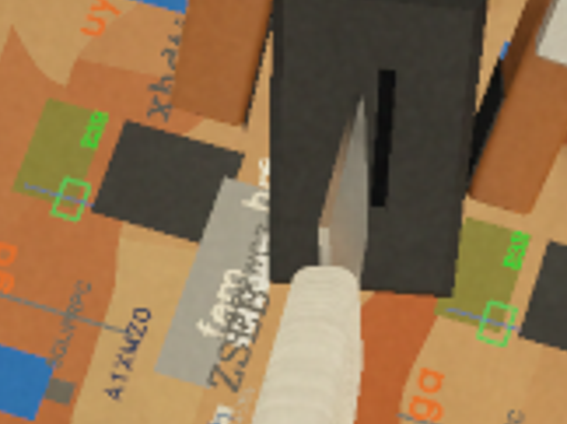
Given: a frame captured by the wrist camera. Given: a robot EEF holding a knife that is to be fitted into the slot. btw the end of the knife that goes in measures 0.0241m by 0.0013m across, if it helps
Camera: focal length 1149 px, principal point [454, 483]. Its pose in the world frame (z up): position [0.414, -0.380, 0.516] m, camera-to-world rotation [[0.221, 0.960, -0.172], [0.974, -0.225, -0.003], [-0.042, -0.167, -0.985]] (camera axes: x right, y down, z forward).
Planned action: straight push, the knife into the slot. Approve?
No. Tilt the knife's back end 3° farther from the camera, pivoting on its tip. Turn it 6° clockwise, as seen from its back end. Move the knife 3 mm right. Then slide it straight in.

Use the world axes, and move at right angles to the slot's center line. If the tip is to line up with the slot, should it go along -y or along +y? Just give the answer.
+y

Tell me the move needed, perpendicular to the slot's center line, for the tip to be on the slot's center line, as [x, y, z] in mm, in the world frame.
[0.9, 2.9, -0.5]

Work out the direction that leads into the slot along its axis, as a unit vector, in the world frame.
[-0.72, 0.10, -0.69]
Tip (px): [364, 150]
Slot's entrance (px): [382, 142]
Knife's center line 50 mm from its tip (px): [341, 261]
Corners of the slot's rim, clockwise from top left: [380, 70], [395, 71], [385, 209], [370, 208]
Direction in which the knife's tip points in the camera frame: [0.00, -0.55, 0.83]
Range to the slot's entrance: 21.7 cm
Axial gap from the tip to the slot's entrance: 5 mm
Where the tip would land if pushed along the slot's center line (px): [365, 139]
